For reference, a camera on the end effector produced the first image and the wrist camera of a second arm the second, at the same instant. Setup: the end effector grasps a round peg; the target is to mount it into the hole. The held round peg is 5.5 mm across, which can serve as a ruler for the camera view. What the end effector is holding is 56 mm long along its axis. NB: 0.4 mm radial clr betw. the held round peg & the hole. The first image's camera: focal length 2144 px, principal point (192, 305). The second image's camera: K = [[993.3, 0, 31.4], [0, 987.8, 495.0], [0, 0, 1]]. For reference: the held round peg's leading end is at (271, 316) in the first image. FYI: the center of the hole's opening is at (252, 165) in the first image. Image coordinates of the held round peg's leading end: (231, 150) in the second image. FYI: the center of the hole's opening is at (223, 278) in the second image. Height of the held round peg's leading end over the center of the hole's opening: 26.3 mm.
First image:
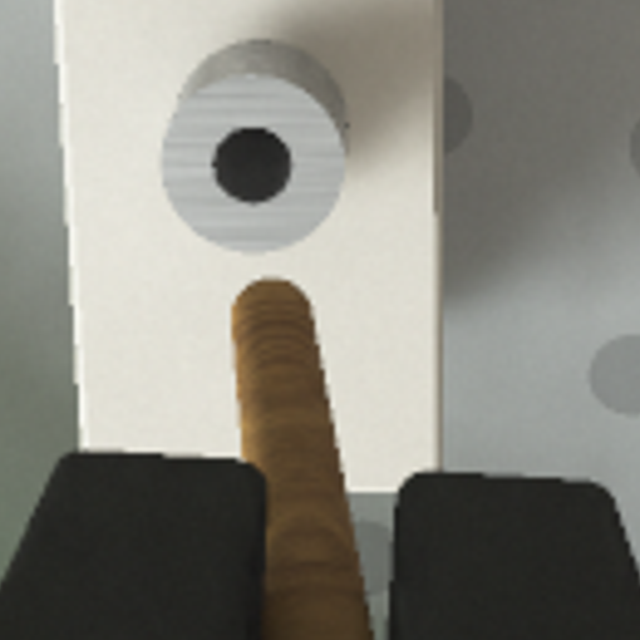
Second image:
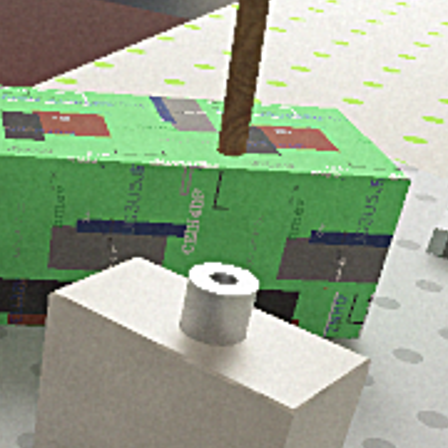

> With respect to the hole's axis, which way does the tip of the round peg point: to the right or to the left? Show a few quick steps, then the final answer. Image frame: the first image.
Tip at (271, 316)
30 mm back along its center line: (298, 512)
If it were straight, that would be at (243, 509)
The difference has a component of 54.9 px to the right
At about 18.72 px/mm, that's 54.9 / 18.72 = 2.9 mm
Its rear end leans asin(2.9 / 30) = 6° that way, so its tip points to the left
So: left

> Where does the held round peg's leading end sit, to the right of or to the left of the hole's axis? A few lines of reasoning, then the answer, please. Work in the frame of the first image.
Tip at (271, 316), hole at (252, 165)
Gap along the axis ≈ 26.3 mm
Pushed straight in, it lands at (288, 200)
Its miss has a component of 41.8 px to the right
Scale that way ≈ 12.84 px/mm
Offset = 41.8 / 12.84 = 3.3 mm
So: right

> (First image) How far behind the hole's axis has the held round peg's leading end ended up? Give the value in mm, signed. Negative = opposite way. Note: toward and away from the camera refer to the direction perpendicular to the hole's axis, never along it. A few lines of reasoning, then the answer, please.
The first image: tip at (271, 316), hole at (252, 165)
The second image: tip at (231, 150), hole at (223, 278)
Let g be the gap along the axis, d the offset away from the first image's camera, and s the offset to the right in the first image
s ≈ 3.3 mm
In the first image it looks 9.6 mm out along the axis: 0.28 g + 0.96 d - 0.03 s = 9.6
In the second image it looks 23.6 mm out along the axis: 0.91 g + 0.26 d - 0.31 s = 23.6
Solving: g = 26.4 mm, d = 2.4 mm
So: 2.4
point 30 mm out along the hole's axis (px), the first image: (225, 294)
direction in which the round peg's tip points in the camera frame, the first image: [-0.01, -0.34, 0.94]
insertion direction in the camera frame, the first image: [0.09, -0.34, 0.94]
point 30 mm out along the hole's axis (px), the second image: (256, 133)
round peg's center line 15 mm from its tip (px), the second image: (243, 70)
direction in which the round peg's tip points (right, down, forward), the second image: [-0.01, 0.75, 0.67]
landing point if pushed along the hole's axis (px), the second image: (204, 277)
